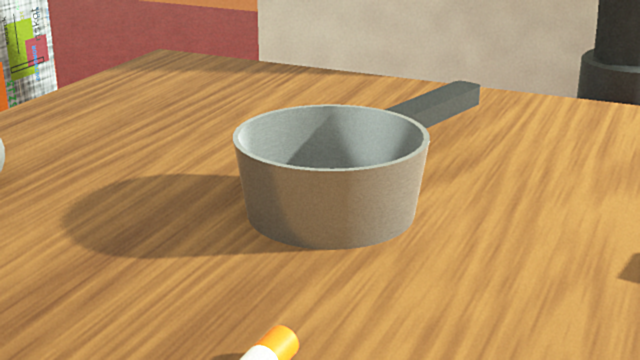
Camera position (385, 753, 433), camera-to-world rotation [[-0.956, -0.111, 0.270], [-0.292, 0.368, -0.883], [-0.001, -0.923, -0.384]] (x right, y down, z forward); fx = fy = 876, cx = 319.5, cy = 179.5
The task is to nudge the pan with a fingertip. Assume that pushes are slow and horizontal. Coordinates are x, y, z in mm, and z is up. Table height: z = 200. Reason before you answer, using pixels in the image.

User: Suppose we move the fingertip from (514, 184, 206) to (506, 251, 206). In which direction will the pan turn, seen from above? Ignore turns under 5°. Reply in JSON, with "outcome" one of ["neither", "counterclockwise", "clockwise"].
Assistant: Center of mass: (338, 178)
Path: (380, 161) to (369, 198)
Looking along the push, its line passes 19 mm left of the center of mass.
Pushing on the left turns it clockwise.
Answer: {"outcome": "clockwise"}
